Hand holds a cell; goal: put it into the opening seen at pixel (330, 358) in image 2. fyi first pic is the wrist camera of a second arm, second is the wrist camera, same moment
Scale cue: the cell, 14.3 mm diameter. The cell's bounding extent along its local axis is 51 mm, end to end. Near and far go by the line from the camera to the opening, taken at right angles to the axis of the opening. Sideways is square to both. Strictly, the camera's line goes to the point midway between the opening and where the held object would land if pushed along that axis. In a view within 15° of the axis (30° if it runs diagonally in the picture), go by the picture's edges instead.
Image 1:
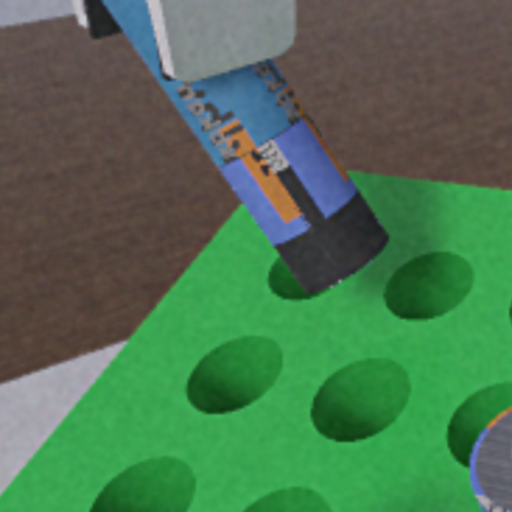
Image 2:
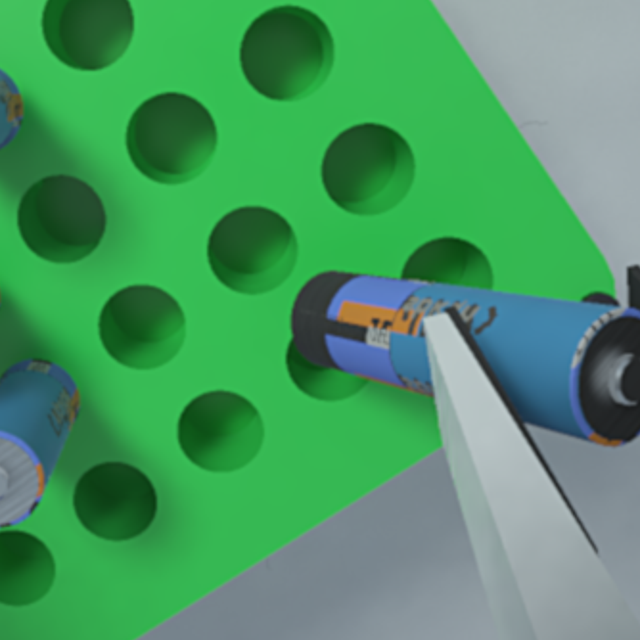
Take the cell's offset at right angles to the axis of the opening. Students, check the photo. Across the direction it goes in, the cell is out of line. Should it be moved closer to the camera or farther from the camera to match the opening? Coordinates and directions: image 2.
Farther
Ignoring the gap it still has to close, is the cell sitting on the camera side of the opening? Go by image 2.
Yes
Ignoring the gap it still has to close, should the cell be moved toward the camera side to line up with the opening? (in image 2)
No
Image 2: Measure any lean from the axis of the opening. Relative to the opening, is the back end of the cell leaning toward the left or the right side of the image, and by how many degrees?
Toward the right side, 29 degrees
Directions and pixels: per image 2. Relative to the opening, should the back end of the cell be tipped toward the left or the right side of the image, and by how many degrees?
Toward the left side, 29 degrees
